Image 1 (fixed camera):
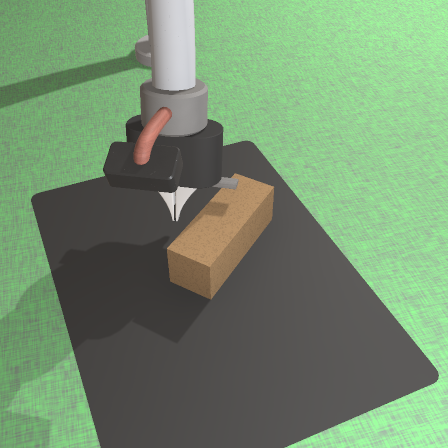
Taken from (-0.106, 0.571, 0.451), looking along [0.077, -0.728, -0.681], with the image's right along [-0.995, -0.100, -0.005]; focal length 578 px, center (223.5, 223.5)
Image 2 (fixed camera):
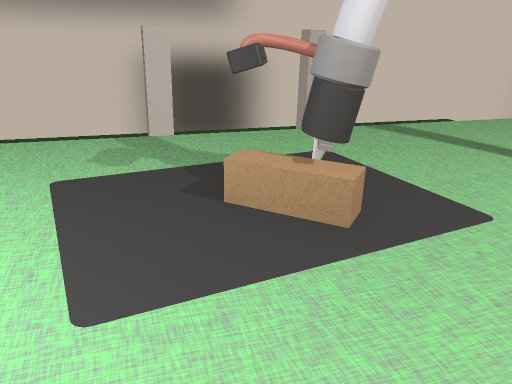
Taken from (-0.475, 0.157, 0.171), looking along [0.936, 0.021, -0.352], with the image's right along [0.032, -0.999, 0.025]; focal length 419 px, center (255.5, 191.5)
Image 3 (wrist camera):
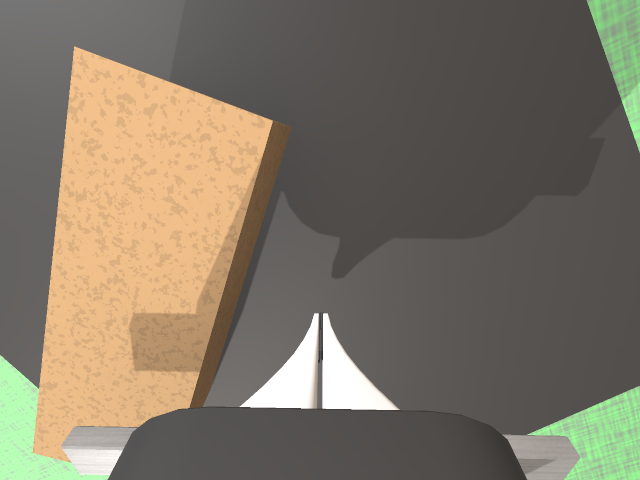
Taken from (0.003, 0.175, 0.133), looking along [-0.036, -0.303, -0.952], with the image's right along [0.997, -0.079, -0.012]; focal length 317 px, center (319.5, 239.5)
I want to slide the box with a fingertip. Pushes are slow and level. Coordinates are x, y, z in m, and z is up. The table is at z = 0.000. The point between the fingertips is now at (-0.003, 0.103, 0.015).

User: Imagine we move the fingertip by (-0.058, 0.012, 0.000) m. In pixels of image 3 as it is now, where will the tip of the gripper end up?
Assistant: (180, 301)

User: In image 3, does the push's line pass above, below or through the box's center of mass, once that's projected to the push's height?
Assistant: Below it

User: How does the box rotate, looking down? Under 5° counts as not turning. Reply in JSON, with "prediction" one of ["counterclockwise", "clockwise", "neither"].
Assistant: {"prediction": "clockwise"}

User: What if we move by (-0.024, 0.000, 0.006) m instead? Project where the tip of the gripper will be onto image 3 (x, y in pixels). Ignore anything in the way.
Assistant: (262, 329)

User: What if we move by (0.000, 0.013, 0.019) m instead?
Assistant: (317, 313)

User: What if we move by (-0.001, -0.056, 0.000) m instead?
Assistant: (328, 420)

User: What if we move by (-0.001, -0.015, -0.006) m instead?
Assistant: (322, 340)
